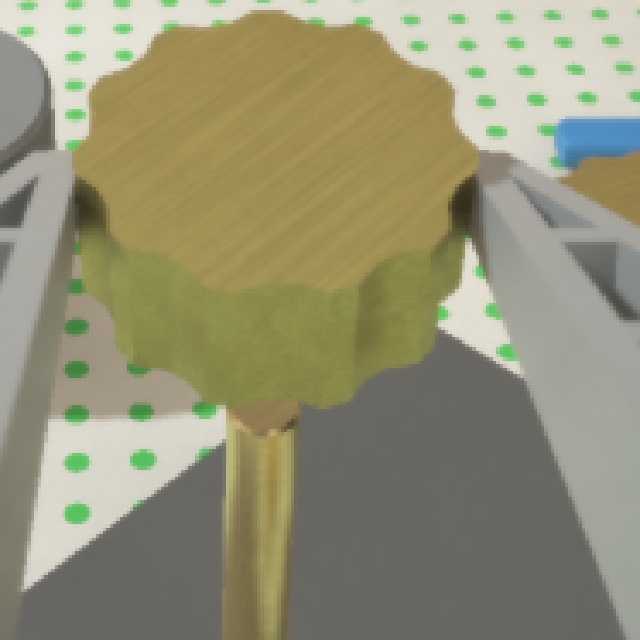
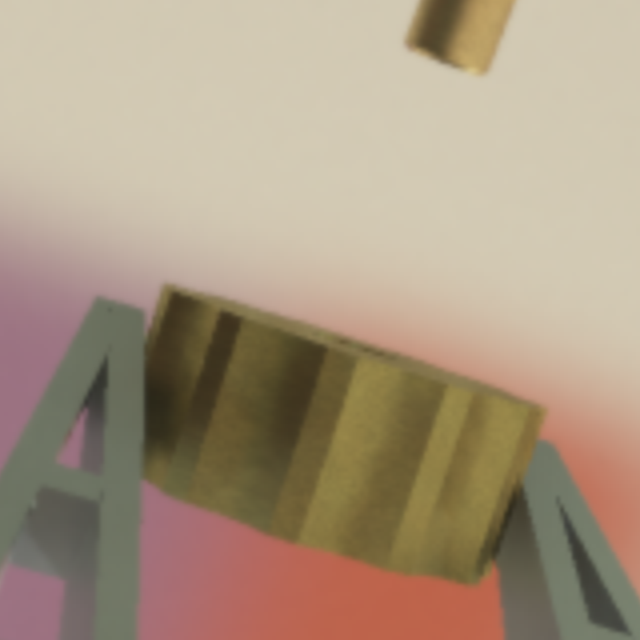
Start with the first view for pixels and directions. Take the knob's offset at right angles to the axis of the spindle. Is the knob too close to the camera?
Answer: Yes.
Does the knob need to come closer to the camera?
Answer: No.
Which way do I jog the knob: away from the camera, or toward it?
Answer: away
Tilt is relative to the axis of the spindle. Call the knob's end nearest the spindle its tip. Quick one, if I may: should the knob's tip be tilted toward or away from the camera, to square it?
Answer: Toward
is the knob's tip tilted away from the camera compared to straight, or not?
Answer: yes
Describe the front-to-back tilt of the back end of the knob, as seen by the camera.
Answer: Leaning toward the camera
